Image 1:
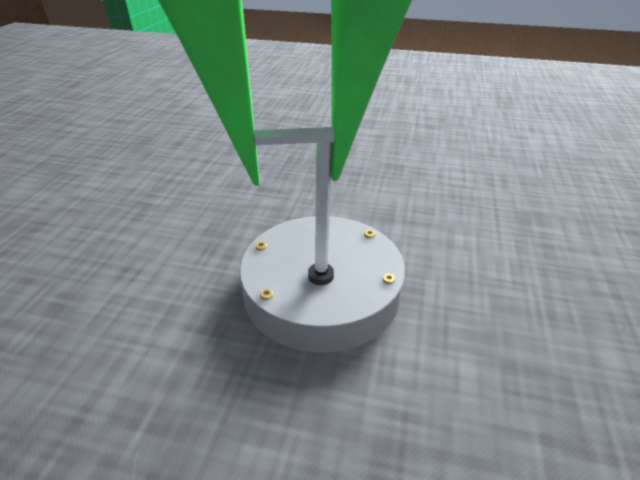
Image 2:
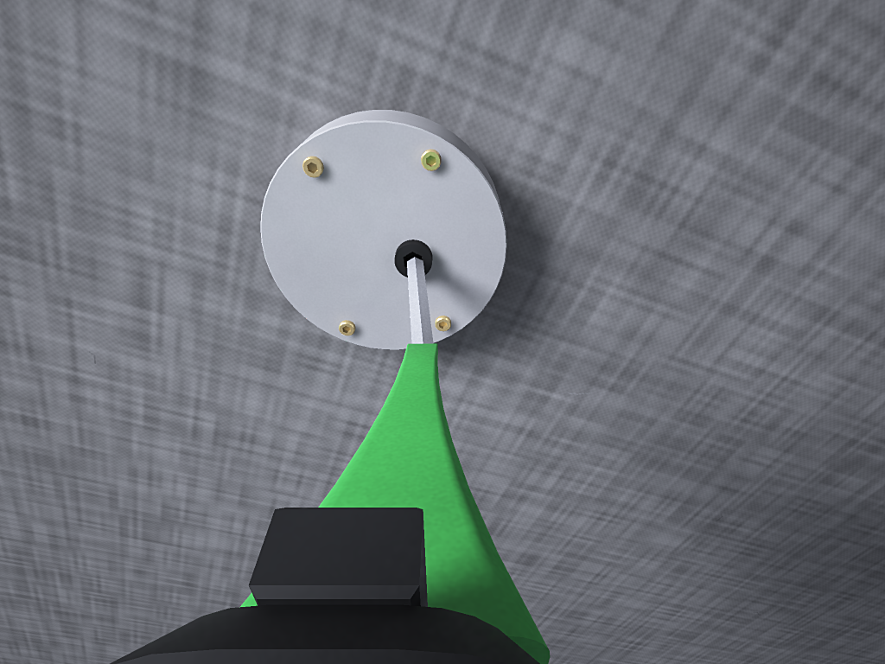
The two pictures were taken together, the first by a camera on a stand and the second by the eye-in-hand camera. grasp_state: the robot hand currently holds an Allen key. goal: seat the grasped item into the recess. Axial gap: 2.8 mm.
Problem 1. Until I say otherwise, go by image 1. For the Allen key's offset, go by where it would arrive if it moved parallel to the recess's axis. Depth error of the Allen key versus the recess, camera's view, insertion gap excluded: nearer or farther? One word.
nearer
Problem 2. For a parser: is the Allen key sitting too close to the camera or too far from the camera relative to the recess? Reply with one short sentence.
It is too close to the camera.
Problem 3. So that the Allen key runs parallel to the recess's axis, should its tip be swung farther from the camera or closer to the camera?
Closer
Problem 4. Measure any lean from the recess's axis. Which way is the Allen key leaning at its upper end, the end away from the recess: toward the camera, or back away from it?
Toward the camera
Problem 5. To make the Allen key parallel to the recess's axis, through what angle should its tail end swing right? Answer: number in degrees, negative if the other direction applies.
-1
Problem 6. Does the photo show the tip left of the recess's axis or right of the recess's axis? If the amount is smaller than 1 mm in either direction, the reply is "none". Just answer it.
none
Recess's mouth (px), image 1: [320, 271]
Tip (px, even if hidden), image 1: [321, 268]
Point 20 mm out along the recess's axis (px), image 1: [320, 241]
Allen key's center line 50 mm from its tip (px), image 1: [323, 193]
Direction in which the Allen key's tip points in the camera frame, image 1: [-0.03, 0.71, 0.71]
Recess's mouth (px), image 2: [413, 261]
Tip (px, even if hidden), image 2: [415, 265]
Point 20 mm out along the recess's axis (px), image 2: [409, 287]
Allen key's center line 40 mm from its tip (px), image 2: [420, 323]
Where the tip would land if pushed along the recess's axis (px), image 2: [415, 261]
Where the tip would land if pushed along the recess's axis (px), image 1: [321, 272]
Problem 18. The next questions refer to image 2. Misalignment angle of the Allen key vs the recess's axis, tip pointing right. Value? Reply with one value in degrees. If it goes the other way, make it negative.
-5
